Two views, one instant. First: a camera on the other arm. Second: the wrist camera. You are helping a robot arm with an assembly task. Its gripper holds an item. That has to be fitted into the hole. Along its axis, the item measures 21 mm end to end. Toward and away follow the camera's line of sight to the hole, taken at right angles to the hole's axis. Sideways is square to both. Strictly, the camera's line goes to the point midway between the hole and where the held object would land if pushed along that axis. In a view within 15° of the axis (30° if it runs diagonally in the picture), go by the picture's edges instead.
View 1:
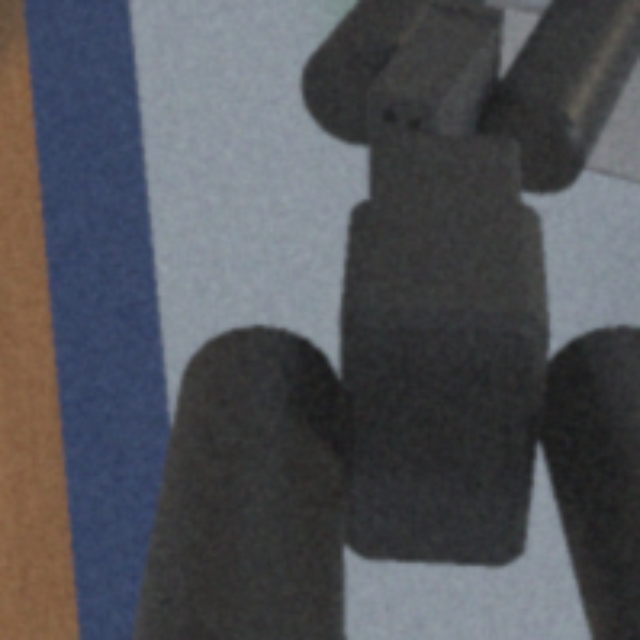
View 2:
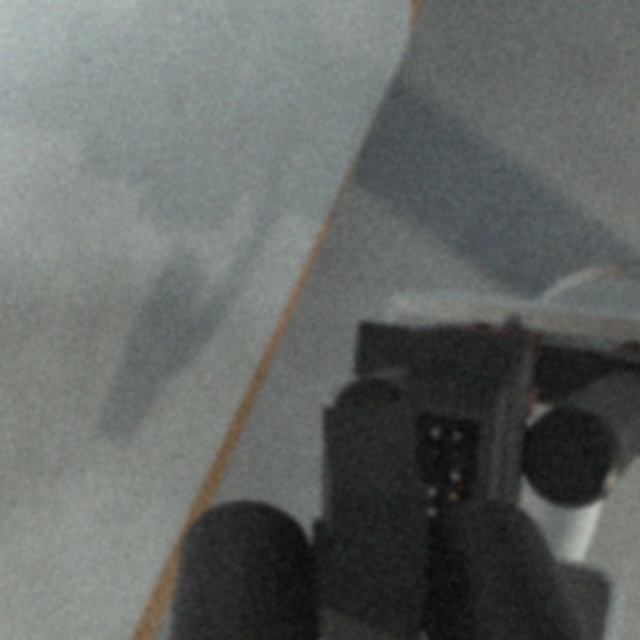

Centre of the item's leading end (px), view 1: (401, 183)
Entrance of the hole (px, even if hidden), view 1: (440, 254)
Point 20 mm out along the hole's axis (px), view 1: (442, 126)
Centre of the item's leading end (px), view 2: (359, 501)
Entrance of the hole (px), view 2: (440, 499)
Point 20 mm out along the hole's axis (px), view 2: (403, 577)
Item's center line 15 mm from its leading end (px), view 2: (371, 576)
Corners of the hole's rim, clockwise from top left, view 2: (410, 411), (480, 421), (469, 584), (403, 570)
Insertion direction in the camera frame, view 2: [0.38, -0.35, 0.86]
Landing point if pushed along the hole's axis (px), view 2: (412, 413)
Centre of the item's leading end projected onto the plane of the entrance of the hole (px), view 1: (393, 340)
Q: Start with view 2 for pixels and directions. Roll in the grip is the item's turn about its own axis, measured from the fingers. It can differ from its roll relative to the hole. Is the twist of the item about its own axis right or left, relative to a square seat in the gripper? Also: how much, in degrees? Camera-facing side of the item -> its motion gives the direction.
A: 0 deg
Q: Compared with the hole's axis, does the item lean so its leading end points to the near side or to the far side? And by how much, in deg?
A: 8 deg to the far side
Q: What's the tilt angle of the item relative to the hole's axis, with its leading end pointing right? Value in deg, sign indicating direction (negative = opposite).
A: -20
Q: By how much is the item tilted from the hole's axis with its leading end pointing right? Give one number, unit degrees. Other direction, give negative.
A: -20
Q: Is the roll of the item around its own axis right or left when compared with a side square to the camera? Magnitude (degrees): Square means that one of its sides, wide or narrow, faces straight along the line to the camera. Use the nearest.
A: 9 deg right
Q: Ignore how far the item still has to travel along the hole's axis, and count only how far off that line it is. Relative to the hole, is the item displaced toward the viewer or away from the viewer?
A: Toward the viewer
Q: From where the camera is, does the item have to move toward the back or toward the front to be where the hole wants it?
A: back
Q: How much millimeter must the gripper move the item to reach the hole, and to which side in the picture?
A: 9 mm to the right
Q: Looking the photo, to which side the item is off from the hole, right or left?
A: Left
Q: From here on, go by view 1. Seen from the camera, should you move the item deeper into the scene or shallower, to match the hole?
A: Shallower
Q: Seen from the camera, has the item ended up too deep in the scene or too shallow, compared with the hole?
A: Too deep
